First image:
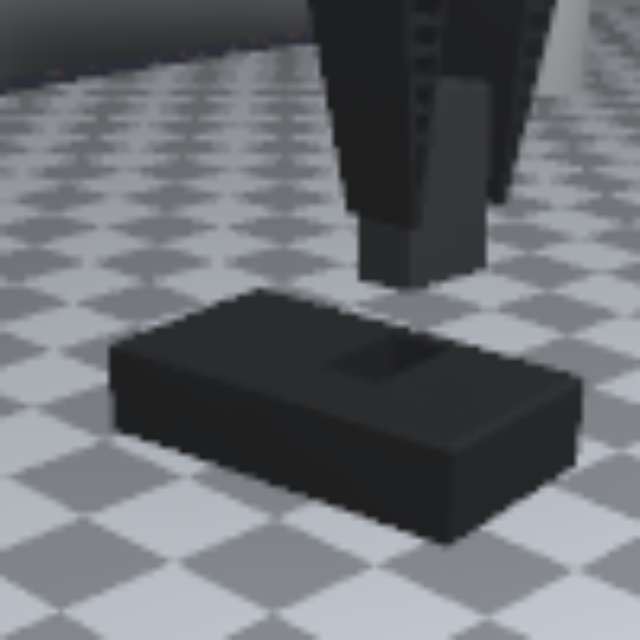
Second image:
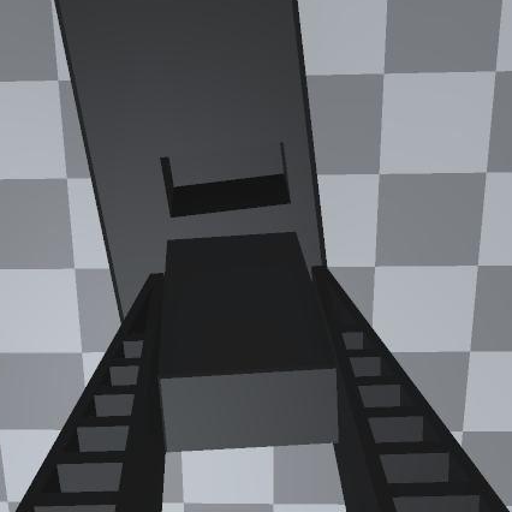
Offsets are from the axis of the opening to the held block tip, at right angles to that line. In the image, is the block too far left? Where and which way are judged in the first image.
No
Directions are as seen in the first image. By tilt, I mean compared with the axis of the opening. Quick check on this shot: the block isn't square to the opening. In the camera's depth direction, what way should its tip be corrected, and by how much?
Away from the camera, 3.3°
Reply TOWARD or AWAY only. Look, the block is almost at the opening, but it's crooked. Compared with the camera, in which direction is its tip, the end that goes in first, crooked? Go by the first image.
TOWARD
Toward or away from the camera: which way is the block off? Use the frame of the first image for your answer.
Toward the camera
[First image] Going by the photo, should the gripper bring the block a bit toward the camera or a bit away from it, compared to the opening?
A bit away from the camera, 4.9 mm.
